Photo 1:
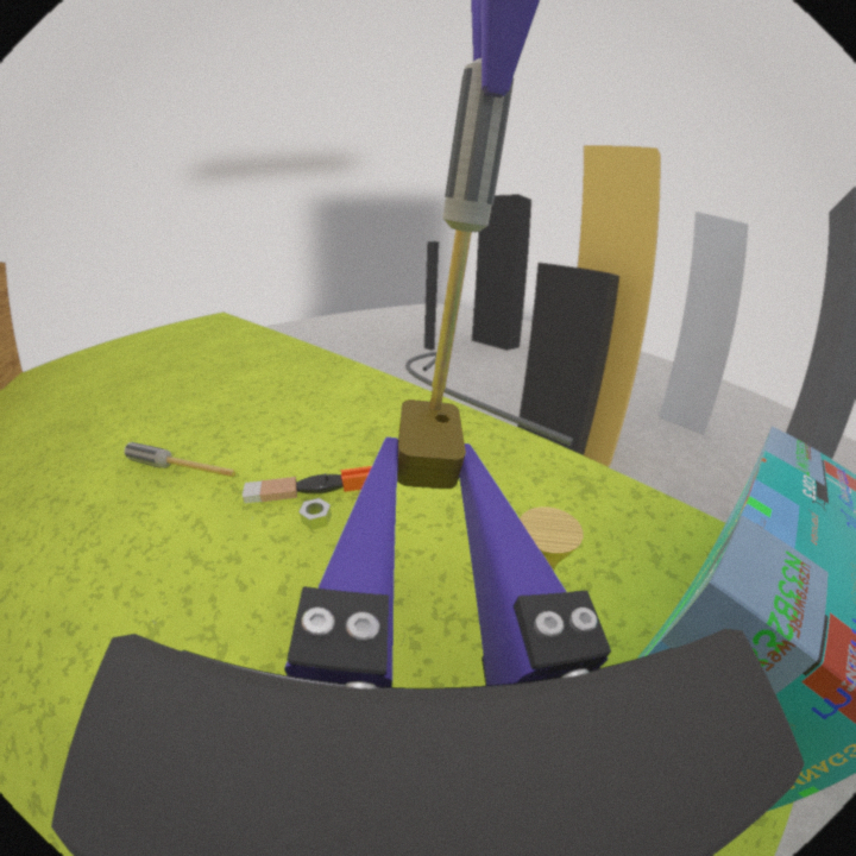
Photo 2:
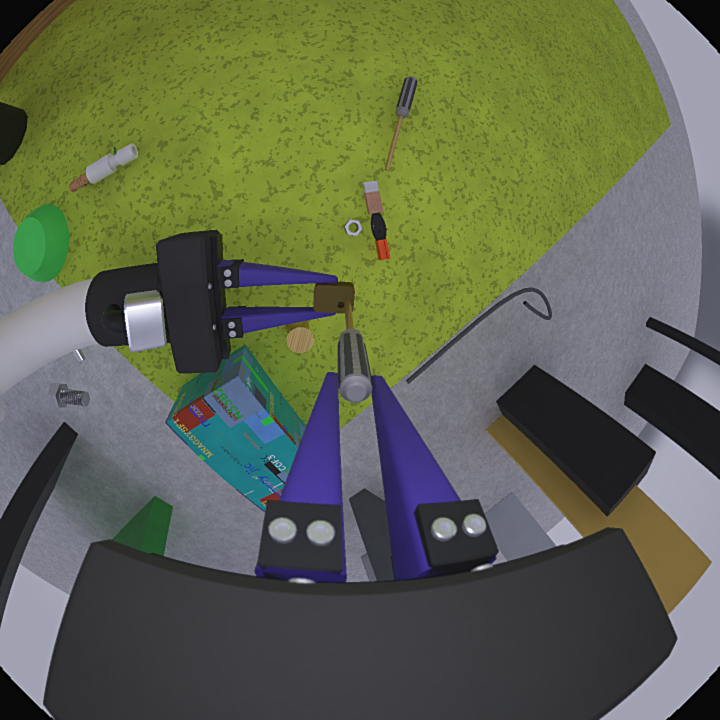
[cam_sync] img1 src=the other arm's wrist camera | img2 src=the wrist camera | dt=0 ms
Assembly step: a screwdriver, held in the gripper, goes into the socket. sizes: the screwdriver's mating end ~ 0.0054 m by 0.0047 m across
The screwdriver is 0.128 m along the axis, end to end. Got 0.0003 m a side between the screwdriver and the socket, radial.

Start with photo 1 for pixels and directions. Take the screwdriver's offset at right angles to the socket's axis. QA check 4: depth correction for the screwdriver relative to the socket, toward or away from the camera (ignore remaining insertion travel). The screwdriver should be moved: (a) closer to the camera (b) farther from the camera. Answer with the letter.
a

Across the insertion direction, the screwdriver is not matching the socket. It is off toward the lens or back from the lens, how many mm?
Back from the lens, 5 mm.

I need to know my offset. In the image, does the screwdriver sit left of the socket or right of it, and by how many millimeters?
Left of it, 4 mm

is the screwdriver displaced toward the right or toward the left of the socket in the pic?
toward the left

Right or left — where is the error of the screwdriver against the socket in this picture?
Left
